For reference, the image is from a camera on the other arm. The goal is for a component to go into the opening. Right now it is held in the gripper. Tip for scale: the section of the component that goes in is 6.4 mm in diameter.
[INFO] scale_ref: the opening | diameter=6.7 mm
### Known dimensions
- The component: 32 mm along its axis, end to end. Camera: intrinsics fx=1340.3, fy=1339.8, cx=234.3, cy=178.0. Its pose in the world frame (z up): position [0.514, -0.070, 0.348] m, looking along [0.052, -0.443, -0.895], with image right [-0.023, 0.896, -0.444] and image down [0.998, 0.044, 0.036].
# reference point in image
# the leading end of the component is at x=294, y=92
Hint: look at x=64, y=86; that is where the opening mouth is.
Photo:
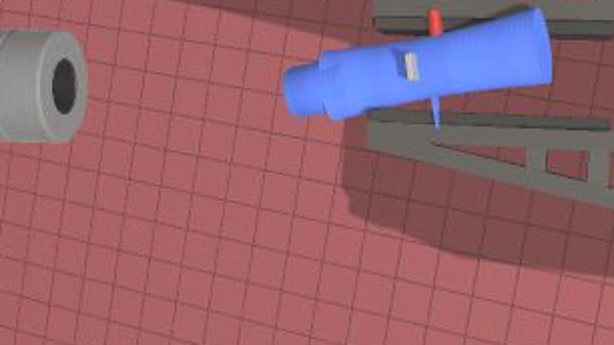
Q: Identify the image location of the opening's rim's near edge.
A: x=53, y=86

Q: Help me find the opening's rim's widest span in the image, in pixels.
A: 52 px

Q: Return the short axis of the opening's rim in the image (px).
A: 23 px

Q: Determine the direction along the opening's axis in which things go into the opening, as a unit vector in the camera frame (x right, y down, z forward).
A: [-0.95, -0.04, 0.32]

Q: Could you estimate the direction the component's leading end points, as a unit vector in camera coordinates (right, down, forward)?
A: [-0.86, 0.13, 0.49]

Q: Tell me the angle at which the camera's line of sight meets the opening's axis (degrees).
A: 64°

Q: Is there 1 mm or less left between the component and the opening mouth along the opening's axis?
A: no

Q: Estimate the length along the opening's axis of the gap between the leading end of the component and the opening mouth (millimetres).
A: 29.3 mm

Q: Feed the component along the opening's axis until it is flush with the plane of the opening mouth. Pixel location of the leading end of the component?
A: x=81, y=88

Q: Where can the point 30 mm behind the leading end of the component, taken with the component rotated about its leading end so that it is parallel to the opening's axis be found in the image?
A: x=539, y=97

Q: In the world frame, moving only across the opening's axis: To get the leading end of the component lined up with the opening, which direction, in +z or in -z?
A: +z

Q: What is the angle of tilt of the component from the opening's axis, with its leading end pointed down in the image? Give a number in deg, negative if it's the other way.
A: 11

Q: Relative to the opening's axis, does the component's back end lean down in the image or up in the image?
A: up

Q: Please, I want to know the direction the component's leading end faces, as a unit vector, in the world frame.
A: [0.18, -0.98, -0.06]

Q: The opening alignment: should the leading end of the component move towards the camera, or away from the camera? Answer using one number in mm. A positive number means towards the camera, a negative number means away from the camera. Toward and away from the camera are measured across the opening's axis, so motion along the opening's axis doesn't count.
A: 4.9

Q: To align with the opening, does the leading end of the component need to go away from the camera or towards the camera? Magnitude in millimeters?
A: towards, 4.9 mm

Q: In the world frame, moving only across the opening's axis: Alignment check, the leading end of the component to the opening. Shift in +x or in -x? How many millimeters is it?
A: -x, 0.1 mm

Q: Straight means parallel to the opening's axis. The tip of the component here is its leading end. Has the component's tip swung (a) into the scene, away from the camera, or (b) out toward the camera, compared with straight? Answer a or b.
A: a

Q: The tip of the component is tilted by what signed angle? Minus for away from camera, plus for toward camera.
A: -11°

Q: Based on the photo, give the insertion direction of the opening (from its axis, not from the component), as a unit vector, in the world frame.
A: [0.00, -0.99, 0.13]

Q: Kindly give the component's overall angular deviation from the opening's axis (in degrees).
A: 15°
